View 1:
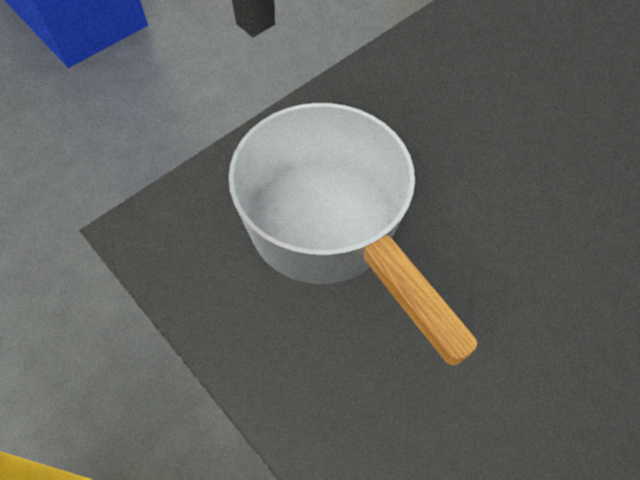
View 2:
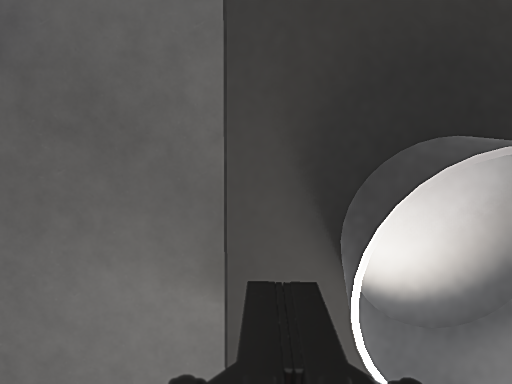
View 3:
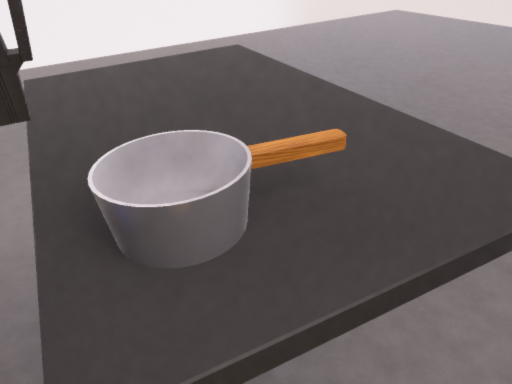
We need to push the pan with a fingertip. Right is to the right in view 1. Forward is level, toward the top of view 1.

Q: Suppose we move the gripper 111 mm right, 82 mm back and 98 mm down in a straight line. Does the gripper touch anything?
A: Yes
